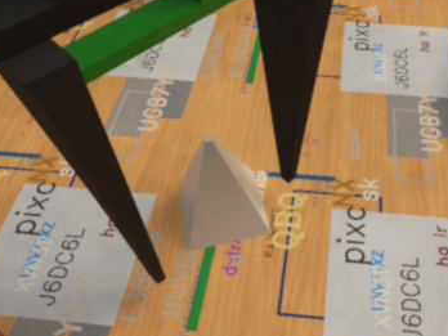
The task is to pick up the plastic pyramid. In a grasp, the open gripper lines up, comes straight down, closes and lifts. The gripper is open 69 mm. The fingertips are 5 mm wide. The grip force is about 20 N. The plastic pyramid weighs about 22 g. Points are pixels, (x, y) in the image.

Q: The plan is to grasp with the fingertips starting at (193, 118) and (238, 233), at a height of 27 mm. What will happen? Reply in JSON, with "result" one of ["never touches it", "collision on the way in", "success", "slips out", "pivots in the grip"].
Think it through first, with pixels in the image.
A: Way in: clear.
The fingers overlap it by 20 mm from their tips.
Width at the pads: 17 mm
Once gripped, the pads press on it about 20° from head-on.
Weight: about 22 g
Center of mass: (219, 192), 1 mm horizontally from the middle of where it's gripped
The pads can hold that.
Answer: {"result": "success"}
